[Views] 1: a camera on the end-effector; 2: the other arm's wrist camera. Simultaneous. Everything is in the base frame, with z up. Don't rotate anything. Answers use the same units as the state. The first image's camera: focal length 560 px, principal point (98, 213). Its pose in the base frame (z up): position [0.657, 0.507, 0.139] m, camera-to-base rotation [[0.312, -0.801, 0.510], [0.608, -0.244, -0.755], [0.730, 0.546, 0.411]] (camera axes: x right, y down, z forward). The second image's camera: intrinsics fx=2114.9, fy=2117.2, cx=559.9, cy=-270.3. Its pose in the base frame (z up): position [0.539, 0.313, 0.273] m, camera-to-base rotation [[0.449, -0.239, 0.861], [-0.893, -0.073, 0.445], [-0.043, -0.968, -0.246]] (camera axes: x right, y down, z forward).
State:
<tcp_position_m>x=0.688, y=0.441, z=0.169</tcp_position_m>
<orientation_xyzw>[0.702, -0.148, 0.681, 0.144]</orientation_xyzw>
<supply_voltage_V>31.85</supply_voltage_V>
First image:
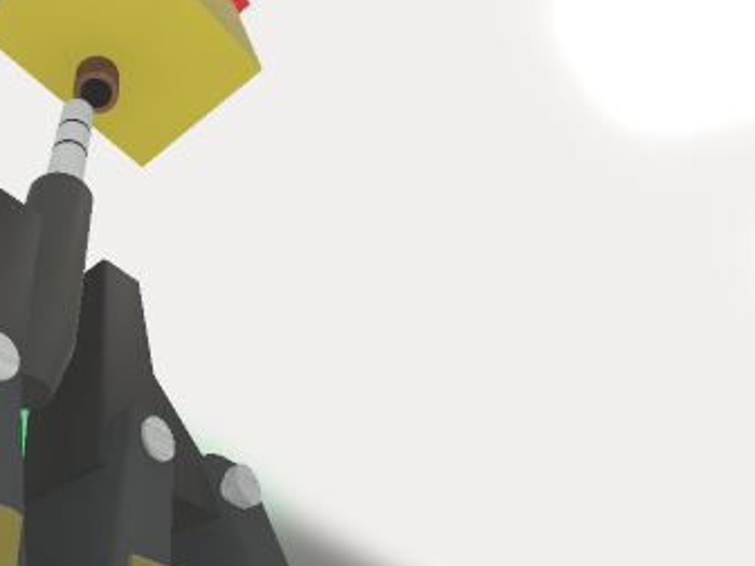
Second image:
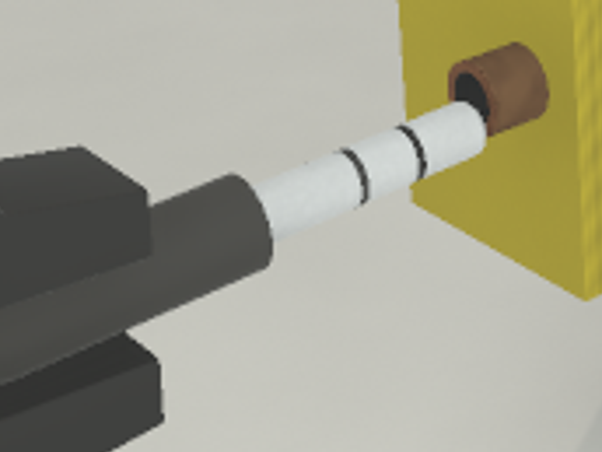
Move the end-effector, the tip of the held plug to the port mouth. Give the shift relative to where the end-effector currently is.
x=0.004, y=0.003, z=0.001

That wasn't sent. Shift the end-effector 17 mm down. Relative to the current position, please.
x=0.000, y=0.000, z=-0.017
